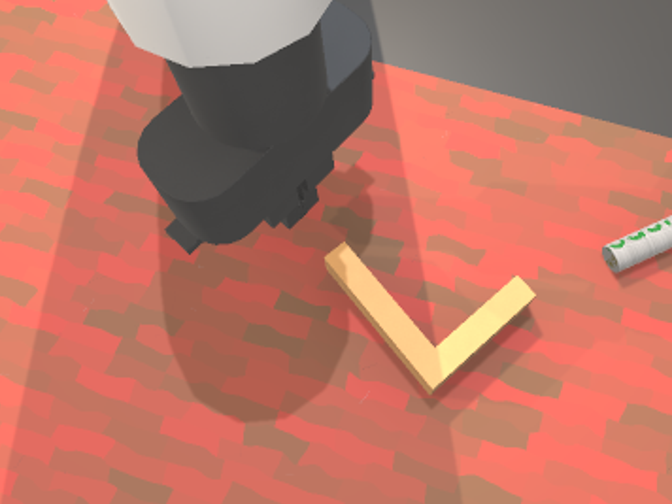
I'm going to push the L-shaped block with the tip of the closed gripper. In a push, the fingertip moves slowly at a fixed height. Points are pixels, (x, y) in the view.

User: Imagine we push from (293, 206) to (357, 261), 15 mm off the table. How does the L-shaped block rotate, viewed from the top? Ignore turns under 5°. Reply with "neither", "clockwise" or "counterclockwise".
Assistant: neither
